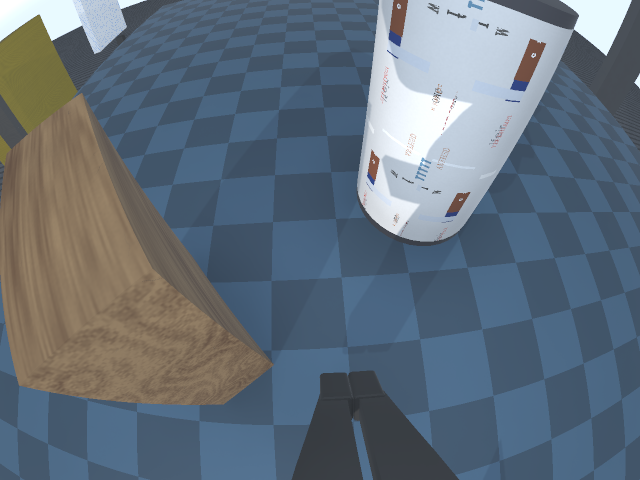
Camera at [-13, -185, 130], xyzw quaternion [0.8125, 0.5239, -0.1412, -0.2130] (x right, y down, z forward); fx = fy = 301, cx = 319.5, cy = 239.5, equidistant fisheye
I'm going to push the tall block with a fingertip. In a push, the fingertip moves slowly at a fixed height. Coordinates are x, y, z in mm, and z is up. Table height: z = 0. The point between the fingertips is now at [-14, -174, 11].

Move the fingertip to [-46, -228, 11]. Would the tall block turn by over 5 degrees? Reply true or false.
true

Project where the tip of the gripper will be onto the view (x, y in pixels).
[192, 357]

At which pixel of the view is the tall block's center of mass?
[151, 286]

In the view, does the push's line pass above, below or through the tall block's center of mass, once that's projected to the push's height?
Below it
